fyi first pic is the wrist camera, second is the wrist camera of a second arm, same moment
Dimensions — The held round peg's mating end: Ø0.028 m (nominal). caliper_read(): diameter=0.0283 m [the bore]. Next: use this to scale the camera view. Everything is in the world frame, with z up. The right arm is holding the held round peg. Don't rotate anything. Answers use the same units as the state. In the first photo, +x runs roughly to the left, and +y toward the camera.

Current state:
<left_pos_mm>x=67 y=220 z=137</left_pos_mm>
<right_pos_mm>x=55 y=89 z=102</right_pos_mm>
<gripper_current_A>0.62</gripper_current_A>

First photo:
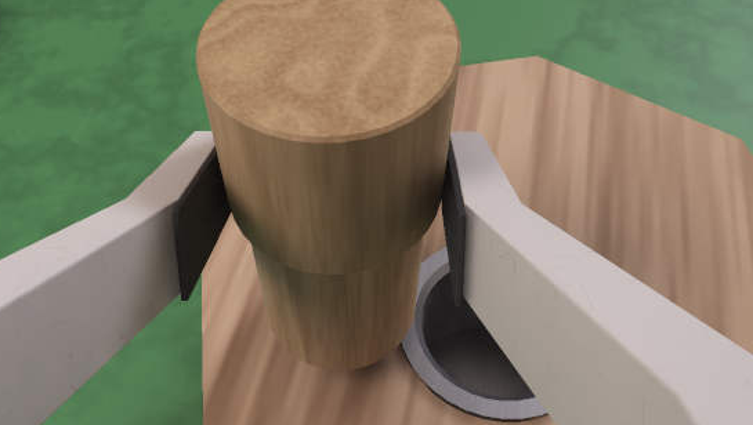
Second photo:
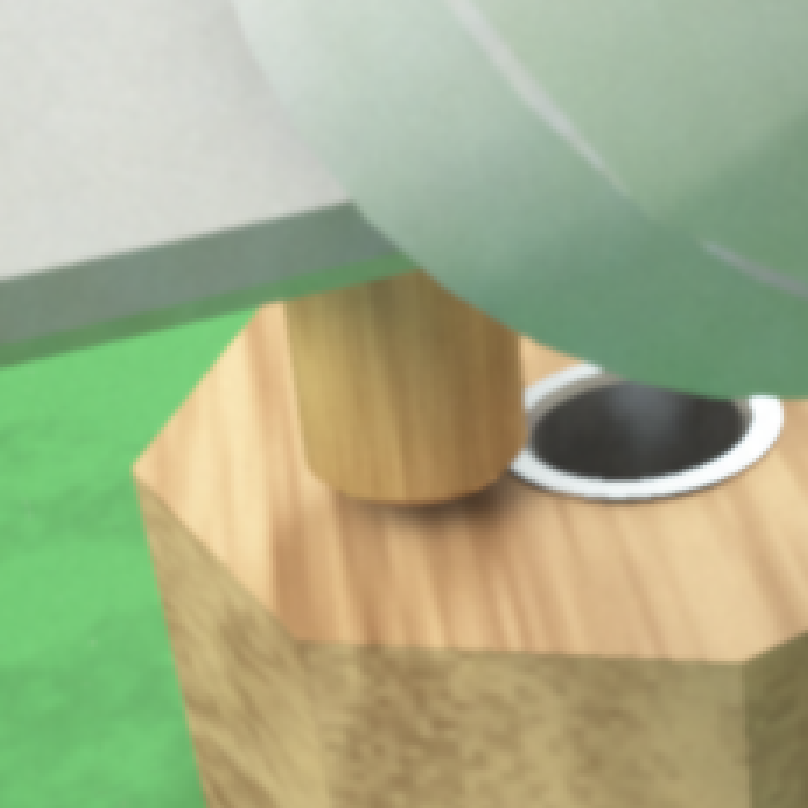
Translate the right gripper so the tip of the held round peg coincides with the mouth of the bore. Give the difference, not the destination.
x=-29 y=0 z=-3
